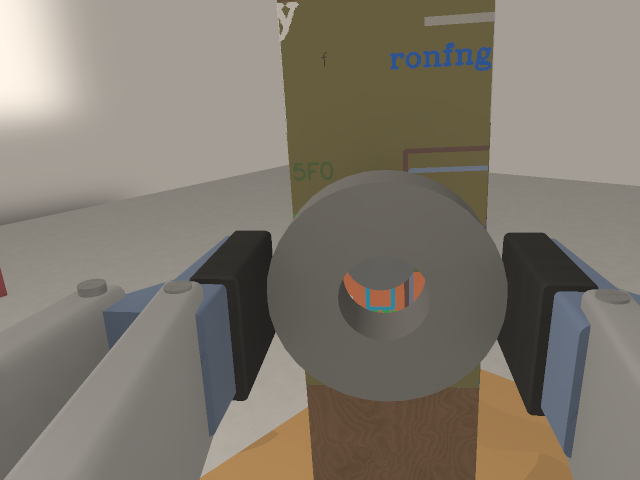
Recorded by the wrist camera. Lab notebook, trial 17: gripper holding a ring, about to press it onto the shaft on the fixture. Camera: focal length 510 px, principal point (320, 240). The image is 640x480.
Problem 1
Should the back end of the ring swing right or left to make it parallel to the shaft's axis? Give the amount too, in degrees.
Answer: 0 degrees
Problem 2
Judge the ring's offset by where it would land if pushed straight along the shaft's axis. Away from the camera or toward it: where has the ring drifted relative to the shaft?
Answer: Away from it
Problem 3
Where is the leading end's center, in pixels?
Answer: (383, 275)
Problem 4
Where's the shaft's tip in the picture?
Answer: (380, 256)
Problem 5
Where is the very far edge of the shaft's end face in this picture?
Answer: (379, 290)
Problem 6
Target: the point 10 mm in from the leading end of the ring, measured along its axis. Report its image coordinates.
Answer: (383, 292)
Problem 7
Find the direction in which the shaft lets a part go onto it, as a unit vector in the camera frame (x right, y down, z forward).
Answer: [0.12, -0.31, 0.94]
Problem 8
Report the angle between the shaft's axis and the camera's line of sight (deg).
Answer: 20 degrees
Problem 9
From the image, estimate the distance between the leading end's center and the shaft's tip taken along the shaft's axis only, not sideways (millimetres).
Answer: 10 mm
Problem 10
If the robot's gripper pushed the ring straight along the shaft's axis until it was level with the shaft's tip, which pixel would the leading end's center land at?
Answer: (384, 260)
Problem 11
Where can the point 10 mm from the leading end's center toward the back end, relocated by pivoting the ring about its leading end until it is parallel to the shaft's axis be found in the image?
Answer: (383, 292)
